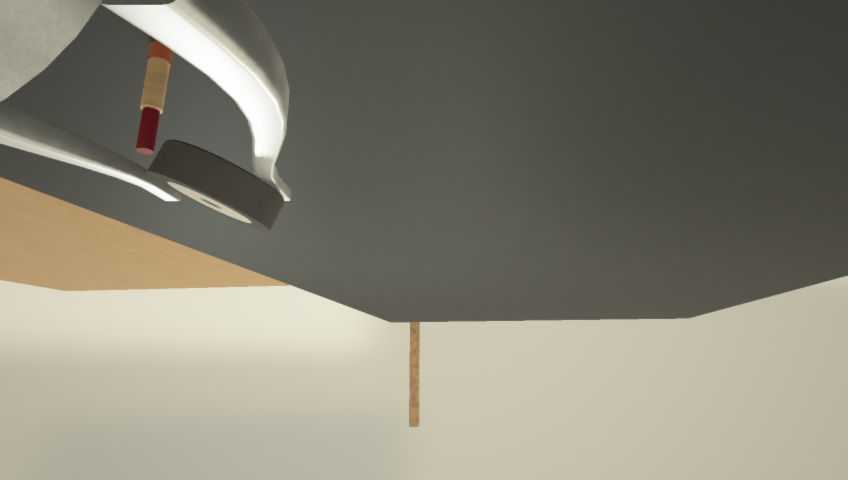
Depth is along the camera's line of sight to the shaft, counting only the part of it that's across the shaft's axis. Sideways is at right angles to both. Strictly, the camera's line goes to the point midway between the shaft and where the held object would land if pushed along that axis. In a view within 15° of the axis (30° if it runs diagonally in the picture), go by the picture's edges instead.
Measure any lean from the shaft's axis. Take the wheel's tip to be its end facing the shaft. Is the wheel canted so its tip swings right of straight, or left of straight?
Right
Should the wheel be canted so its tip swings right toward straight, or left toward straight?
Left
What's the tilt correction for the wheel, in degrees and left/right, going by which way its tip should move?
20° left
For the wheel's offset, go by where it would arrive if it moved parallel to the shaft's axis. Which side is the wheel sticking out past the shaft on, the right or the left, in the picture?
right
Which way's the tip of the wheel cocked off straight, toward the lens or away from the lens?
Toward
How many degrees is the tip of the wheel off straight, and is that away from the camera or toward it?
12°, toward the camera
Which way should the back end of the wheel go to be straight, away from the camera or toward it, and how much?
Toward the camera, 12 degrees.
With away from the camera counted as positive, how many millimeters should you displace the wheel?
45 mm
